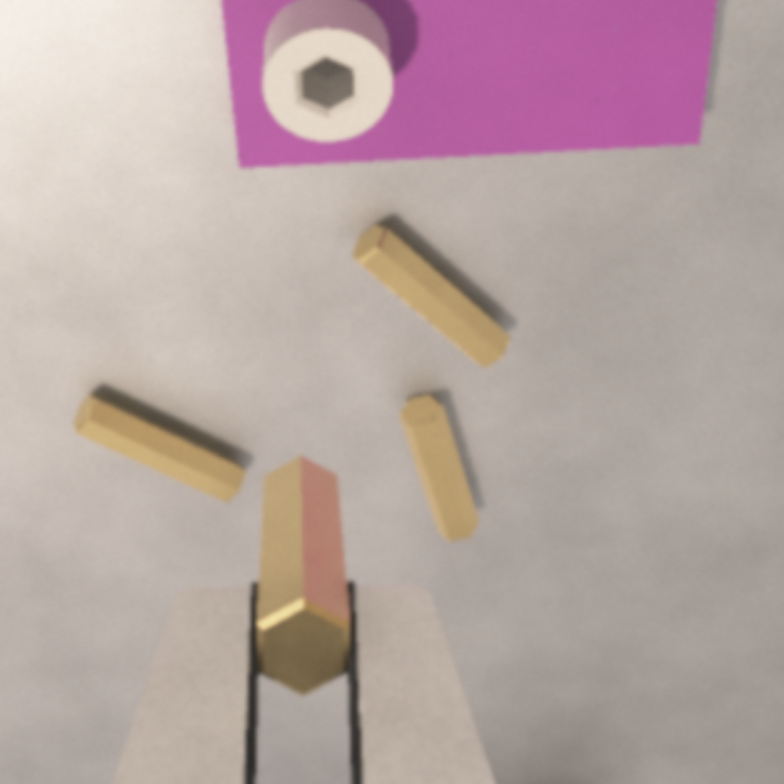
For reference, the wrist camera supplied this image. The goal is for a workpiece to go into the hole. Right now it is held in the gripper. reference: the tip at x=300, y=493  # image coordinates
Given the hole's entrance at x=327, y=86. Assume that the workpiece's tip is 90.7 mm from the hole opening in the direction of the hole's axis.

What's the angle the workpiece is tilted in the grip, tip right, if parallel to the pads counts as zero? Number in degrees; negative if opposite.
0

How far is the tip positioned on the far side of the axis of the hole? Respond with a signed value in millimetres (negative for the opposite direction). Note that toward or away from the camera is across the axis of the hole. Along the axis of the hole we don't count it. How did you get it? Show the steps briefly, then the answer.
Tip at x=300, y=493, hole at x=327, y=86
Gap along the axis ≈ 90.7 mm
Pushed straight in, it lands at x=300, y=75
Its miss has a component of 11.7 px towards the camera
Scale that way ≈ 5.47 px/mm
Offset = 11.7 / 5.47 = 2.1 mm
So: -2.1

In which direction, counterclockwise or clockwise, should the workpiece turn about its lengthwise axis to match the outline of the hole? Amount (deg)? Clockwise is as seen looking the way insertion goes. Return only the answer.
Counterclockwise, 3°

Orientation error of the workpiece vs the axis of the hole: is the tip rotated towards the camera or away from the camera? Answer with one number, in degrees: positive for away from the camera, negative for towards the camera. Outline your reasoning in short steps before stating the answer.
If it were straight, the workpiece would be seen about 46° from end-on
It's seen about 21° from end-on
Its tail end leans 46 - 21 = 25° towards the camera, so its tip points away from the camera
So: +25
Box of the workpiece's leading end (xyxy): [269, 461, 332, 525]
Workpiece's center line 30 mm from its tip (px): x=303, y=613
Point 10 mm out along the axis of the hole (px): x=328, y=120
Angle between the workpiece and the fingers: 25°
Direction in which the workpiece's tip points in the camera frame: [-0.03, -0.22, 0.97]
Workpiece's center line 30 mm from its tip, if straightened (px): x=301, y=725
